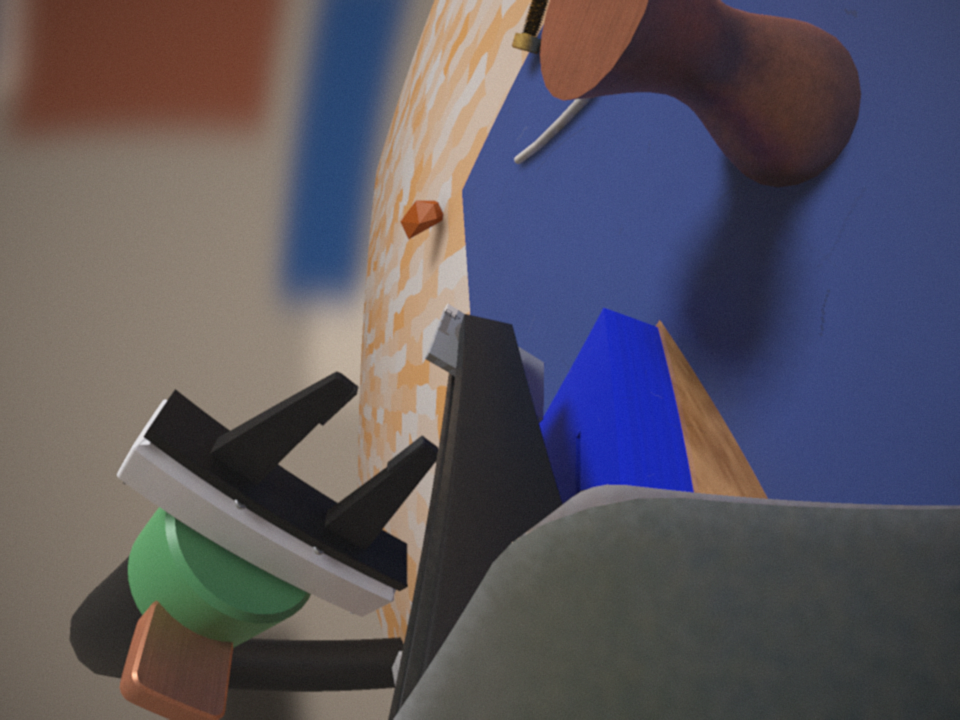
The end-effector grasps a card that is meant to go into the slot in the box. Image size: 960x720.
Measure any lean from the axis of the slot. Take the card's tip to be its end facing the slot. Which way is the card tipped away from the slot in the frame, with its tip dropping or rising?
dropping
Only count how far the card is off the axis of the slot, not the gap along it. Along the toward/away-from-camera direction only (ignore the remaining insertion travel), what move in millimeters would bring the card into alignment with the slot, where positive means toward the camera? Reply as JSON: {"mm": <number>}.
{"mm": 11}
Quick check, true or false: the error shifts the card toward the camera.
False
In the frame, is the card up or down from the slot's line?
It's up from the line in the frame.
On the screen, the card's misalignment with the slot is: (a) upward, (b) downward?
(a) upward
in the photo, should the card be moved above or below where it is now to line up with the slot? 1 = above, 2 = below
2
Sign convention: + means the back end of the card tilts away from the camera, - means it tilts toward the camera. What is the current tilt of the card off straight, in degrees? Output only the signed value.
-10
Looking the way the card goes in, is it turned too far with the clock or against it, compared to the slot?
Against it
